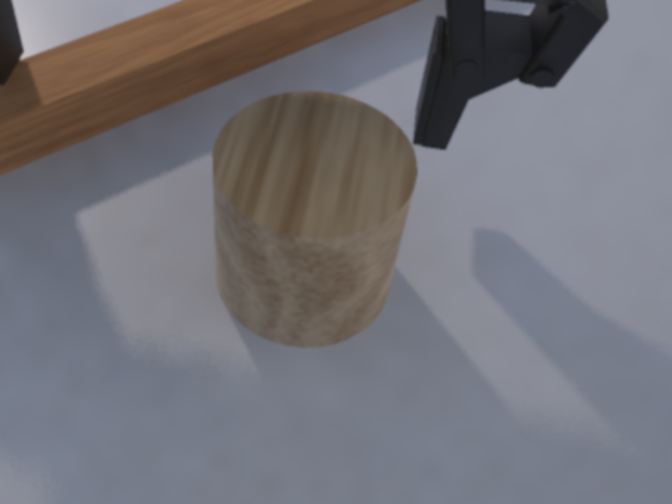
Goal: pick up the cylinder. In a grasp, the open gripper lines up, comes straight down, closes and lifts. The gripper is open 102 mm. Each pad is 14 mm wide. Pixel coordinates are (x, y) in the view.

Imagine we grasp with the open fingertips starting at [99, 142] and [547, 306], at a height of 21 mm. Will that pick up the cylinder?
Yes
